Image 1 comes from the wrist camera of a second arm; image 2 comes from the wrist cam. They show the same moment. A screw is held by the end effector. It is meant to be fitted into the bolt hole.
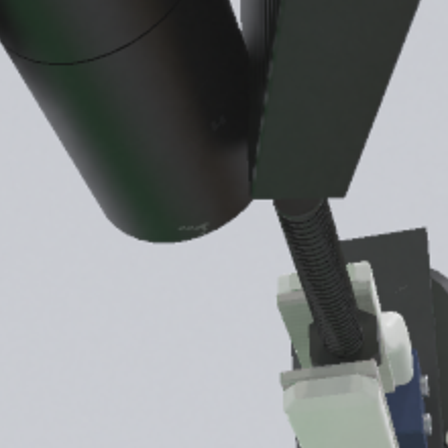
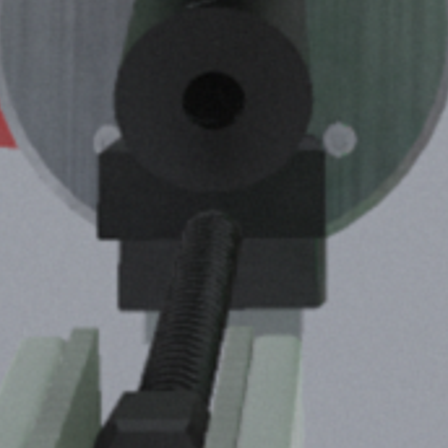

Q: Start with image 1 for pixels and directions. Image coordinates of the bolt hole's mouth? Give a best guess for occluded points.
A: (183, 160)
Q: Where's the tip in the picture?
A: (298, 193)
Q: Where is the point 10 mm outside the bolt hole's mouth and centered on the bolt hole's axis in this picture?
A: (208, 213)
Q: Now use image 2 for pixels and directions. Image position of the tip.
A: (213, 237)
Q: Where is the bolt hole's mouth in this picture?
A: (213, 101)
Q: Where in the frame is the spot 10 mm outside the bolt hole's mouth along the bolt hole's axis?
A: (210, 140)
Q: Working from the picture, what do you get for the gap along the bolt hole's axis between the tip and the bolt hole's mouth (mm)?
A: 9.6 mm
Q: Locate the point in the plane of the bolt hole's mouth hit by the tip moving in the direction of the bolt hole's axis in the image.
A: (216, 194)
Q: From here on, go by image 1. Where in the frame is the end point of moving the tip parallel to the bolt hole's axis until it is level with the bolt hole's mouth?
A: (279, 139)
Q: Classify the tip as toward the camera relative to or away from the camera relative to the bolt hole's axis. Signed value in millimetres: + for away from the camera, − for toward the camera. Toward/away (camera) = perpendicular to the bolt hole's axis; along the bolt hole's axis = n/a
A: -3.1
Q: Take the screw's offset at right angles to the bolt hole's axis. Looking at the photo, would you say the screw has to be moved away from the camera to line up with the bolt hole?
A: Yes
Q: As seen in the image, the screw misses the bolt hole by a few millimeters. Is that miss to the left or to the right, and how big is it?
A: To the right, 9.8 mm
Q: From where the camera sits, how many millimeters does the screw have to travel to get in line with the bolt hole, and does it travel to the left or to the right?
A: 9.8 mm, to the left
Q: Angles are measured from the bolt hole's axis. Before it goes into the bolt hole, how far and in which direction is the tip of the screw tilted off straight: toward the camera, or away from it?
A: 5° toward the camera
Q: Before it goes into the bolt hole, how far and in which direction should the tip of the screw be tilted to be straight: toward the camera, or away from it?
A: 5° away from the camera
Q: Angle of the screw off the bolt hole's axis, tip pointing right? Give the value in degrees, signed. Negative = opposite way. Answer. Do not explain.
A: +1
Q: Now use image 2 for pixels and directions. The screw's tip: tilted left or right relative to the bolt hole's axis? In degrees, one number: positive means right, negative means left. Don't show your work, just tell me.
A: +4
